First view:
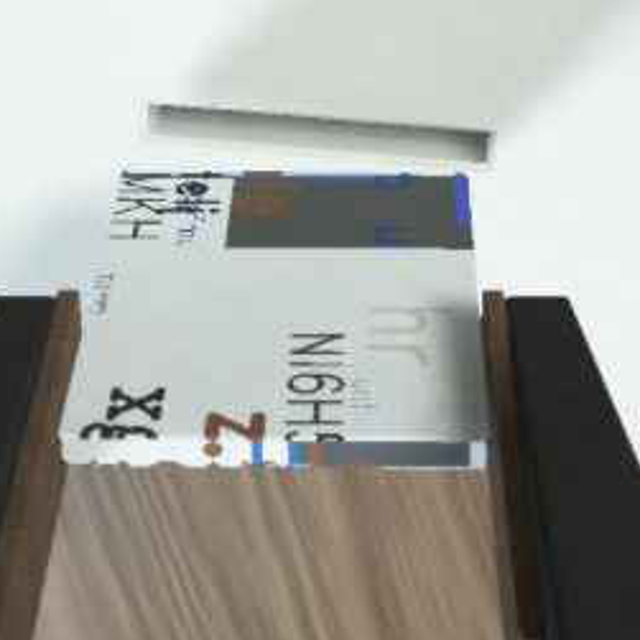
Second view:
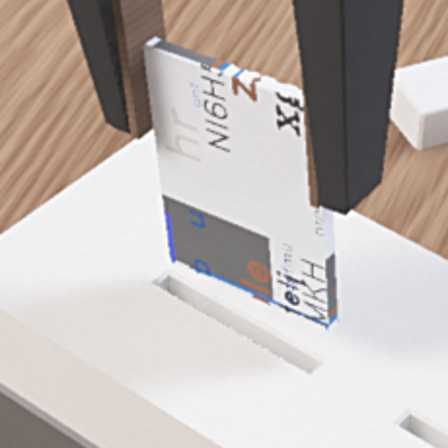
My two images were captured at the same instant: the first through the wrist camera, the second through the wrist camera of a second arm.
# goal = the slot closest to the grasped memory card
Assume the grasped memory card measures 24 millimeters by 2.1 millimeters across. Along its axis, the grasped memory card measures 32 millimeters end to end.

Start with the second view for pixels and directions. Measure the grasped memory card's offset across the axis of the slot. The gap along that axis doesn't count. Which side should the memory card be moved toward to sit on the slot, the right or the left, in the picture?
left

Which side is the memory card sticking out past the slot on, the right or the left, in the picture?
right

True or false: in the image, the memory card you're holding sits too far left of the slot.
False

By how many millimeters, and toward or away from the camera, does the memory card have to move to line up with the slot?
0.7 mm toward the camera.

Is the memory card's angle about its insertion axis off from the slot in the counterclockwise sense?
Yes.

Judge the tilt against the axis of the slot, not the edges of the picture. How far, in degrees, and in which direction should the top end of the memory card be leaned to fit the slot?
4° to the right

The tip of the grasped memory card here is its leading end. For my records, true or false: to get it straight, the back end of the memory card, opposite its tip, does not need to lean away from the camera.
True

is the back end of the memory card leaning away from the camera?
yes
